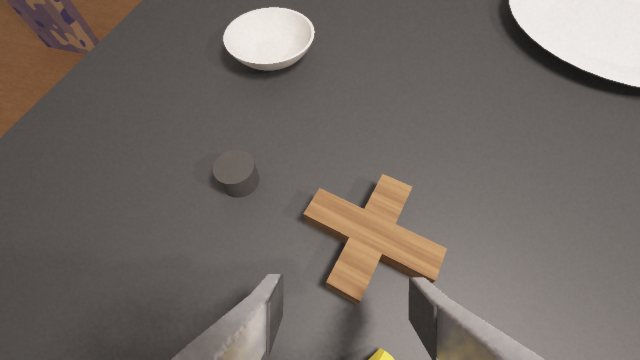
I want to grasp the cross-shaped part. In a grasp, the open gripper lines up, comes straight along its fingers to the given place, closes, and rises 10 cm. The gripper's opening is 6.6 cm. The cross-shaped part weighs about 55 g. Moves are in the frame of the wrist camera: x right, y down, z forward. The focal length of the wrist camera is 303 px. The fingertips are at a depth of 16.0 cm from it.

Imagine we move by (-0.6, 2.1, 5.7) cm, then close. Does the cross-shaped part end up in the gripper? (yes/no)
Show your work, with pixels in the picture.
Open fingertips: (284, 294) and (376, 296)
Their height above the table: 0.9 cm
Way in: clear.
The fingers overlap it by 1.1 cm from their tips.
They meet a corner or a slope.
That's too steep for friction to hold.
Answer: no

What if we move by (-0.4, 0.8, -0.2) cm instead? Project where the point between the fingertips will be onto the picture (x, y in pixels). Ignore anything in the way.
(338, 313)

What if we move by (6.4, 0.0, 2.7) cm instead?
(445, 279)

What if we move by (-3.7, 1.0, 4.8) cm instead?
(286, 284)

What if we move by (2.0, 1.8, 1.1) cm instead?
(379, 321)
